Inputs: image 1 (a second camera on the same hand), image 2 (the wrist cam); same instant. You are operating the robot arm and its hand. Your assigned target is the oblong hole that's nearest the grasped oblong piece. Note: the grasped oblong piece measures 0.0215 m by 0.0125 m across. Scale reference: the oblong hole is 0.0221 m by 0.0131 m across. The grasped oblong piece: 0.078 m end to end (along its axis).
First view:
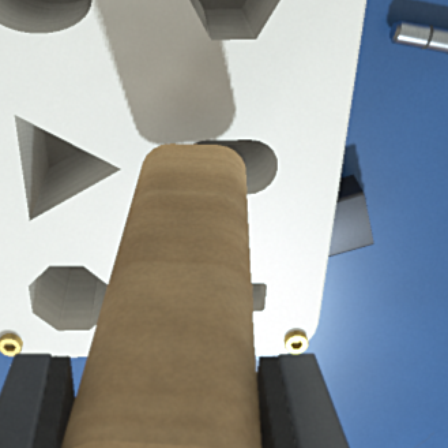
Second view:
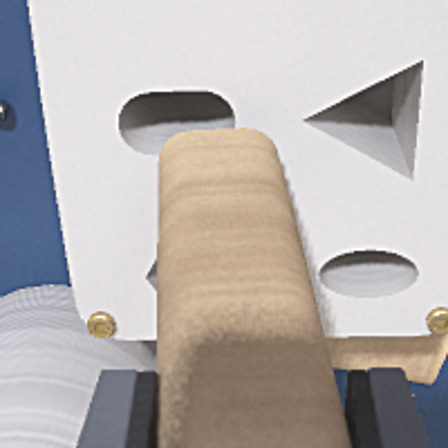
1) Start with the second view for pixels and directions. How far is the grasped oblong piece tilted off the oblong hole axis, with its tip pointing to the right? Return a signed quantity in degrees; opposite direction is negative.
-5
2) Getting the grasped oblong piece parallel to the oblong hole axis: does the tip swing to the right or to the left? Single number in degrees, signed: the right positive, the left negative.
5
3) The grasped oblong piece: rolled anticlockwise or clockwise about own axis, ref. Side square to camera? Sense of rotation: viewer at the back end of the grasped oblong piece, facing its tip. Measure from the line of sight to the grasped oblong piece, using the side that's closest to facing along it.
Clockwise
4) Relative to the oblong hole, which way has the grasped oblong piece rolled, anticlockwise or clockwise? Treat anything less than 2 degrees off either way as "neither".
neither
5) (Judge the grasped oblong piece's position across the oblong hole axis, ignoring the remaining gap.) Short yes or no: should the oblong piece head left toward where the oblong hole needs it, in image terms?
Yes
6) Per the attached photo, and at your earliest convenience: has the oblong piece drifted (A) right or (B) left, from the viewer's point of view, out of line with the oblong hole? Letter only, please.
A
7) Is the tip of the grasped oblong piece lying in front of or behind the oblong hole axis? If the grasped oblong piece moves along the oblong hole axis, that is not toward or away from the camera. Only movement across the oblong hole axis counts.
Behind
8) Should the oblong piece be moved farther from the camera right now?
No
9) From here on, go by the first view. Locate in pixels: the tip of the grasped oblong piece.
(193,173)
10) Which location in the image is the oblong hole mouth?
(227,168)
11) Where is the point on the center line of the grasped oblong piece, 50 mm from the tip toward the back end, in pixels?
(176,320)
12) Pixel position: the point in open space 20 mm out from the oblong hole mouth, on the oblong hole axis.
(236,210)
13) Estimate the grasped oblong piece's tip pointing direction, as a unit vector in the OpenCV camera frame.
[0.08, -0.54, 0.84]
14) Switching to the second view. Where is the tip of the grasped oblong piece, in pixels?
(218,160)
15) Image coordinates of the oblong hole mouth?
(176,123)
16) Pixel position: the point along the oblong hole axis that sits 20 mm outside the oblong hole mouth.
(167,170)
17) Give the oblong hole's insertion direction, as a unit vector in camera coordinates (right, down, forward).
[0.00, -0.69, 0.72]
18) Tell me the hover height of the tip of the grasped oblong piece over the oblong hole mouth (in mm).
10 mm
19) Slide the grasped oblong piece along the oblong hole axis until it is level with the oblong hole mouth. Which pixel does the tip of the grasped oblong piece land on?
(220,138)
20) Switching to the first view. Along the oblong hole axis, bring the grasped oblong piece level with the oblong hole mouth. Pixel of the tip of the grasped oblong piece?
(191,154)
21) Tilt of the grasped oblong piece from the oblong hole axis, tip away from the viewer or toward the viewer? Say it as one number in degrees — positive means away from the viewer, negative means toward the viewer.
1
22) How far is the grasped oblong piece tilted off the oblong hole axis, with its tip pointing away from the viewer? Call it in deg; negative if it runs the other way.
1
